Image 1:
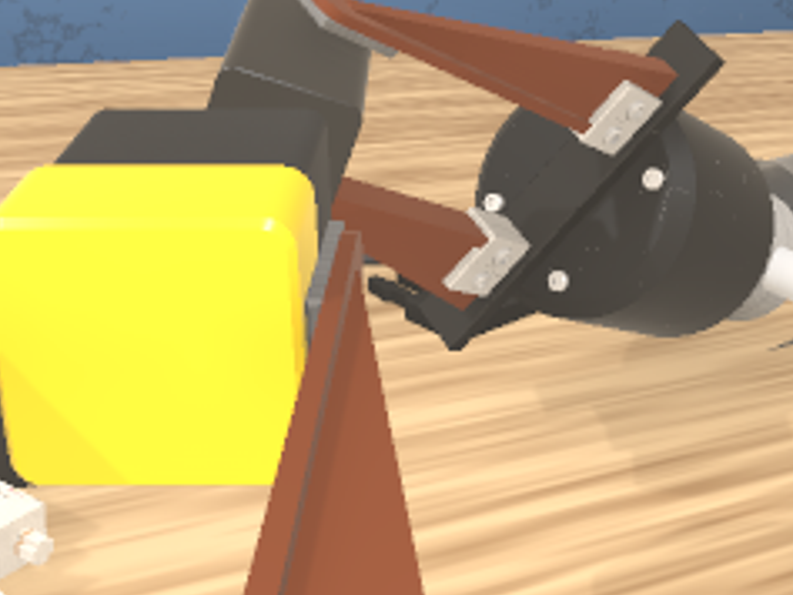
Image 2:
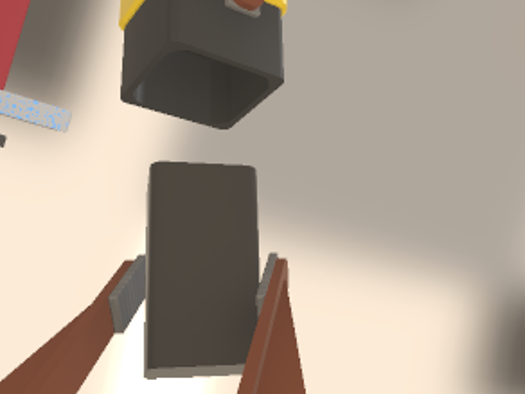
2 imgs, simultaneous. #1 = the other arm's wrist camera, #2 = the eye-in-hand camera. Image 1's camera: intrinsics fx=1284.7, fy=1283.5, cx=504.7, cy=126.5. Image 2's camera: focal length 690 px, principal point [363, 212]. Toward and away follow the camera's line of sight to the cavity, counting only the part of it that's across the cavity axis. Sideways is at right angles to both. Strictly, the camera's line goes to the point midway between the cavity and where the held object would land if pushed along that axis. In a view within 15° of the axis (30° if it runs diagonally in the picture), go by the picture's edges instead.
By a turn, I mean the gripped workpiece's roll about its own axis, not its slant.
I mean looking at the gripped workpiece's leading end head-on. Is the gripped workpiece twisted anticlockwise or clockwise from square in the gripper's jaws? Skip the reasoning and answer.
anticlockwise
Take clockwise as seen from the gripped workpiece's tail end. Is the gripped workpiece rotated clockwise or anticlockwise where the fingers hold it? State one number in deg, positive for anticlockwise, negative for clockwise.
-20
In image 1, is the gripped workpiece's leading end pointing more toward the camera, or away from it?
toward
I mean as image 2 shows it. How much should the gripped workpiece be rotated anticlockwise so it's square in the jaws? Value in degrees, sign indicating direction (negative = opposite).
+20
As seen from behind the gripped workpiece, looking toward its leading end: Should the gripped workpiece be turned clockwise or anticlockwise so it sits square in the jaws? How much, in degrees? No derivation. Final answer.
anticlockwise, 20°
